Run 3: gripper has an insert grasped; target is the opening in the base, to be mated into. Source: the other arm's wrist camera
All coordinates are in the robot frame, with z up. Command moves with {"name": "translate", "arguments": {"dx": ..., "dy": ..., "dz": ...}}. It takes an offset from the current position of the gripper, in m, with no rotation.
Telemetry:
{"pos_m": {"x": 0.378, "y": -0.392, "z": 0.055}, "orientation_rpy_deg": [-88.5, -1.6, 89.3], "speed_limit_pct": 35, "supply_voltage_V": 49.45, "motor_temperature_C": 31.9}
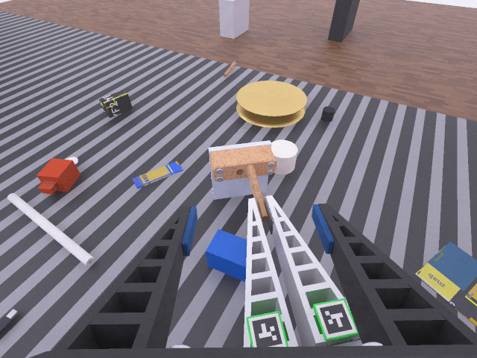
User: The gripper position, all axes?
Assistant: {"x": 0.378, "y": -0.392, "z": 0.055}
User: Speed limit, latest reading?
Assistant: 35%
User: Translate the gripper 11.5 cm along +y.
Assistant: {"name": "translate", "arguments": {"dx": 0.000, "dy": 0.115, "dz": 0.000}}
